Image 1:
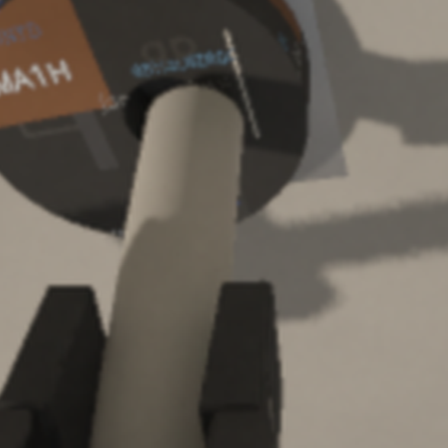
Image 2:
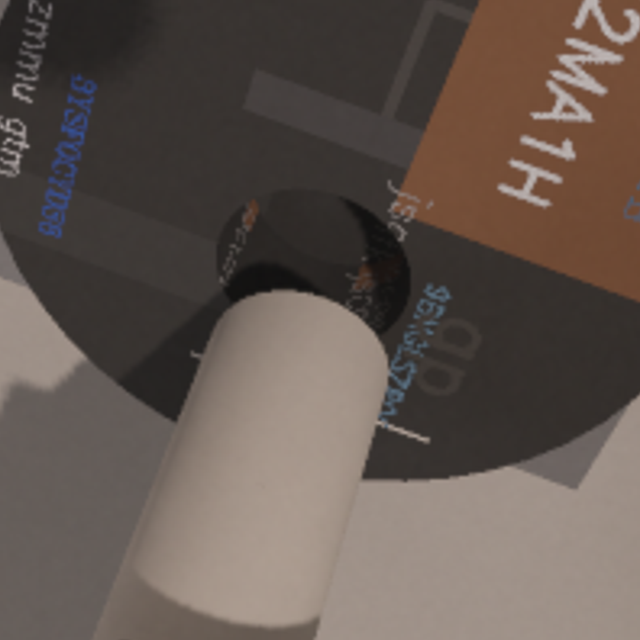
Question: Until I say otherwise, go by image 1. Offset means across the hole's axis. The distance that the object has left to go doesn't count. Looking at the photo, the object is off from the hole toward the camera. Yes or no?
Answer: Yes

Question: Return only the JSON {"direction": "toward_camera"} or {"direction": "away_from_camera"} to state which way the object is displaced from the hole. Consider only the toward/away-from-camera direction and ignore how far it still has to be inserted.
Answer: {"direction": "toward_camera"}

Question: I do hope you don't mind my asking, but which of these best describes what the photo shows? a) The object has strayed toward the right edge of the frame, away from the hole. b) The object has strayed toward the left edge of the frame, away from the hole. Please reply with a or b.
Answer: a

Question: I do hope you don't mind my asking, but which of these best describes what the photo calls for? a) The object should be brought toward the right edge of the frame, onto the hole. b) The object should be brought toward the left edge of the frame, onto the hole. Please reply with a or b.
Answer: b

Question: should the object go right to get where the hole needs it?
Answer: no
